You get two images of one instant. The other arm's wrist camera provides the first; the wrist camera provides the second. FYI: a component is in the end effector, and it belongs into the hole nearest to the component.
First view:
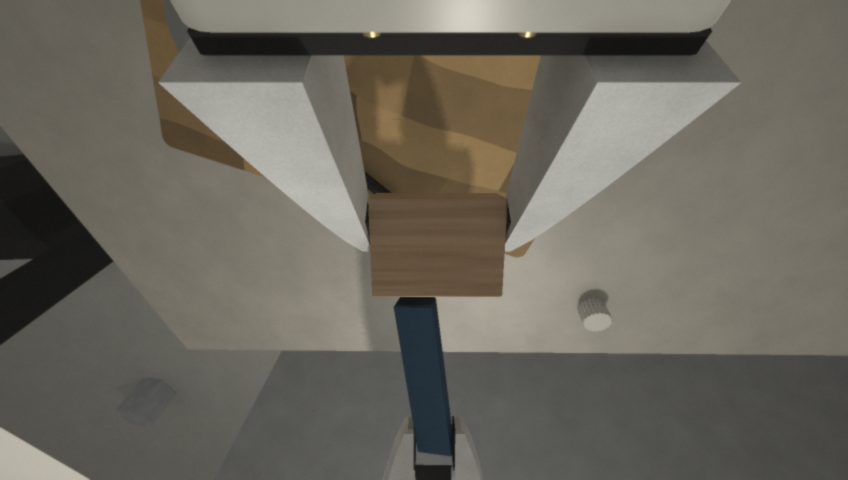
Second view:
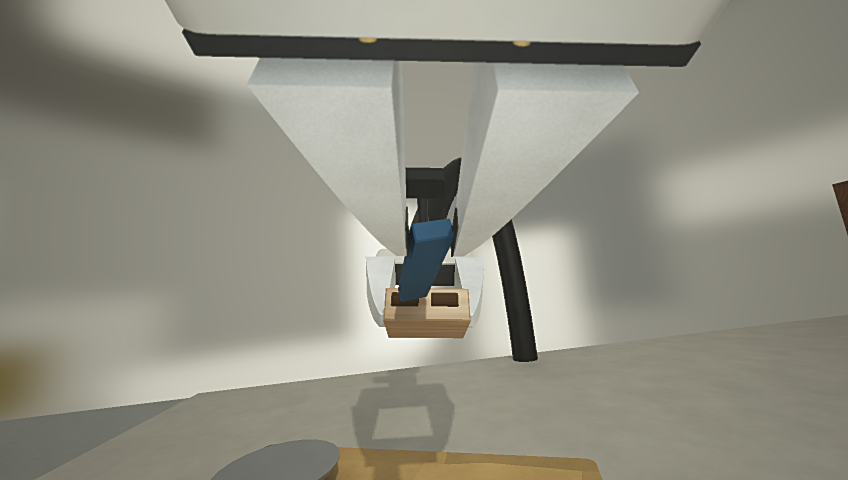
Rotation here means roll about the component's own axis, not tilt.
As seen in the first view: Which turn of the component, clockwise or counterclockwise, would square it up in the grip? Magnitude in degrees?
counterclockwise, 14°
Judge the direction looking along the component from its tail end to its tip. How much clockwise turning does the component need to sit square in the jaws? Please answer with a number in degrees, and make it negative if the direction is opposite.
14
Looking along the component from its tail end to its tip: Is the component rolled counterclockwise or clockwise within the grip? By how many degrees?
counterclockwise, 14°
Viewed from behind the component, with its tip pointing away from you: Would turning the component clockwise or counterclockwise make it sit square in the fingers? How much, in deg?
clockwise, 14°
